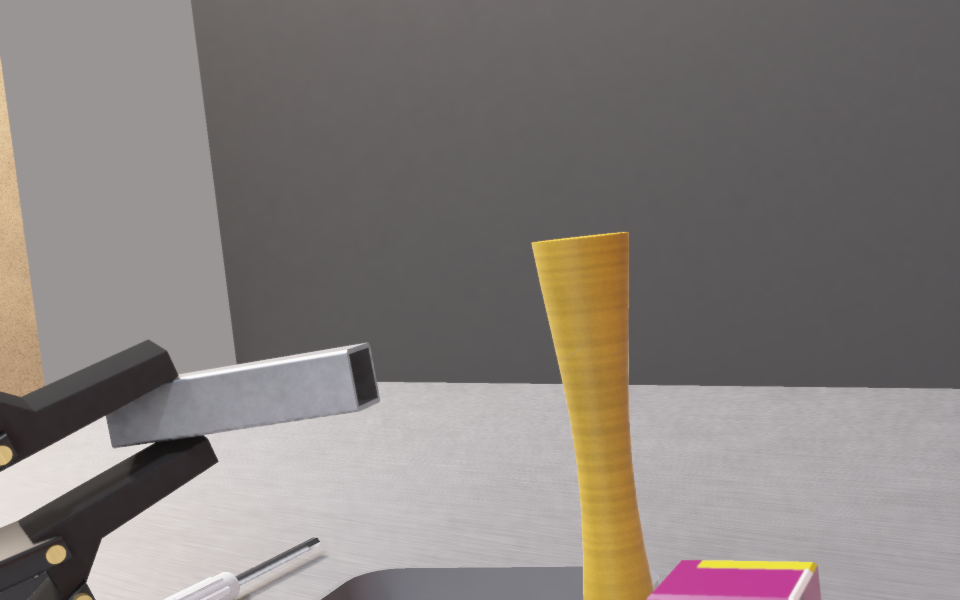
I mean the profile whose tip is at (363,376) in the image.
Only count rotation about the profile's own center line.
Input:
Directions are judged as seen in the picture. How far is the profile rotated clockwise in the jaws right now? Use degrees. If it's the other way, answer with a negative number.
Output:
22
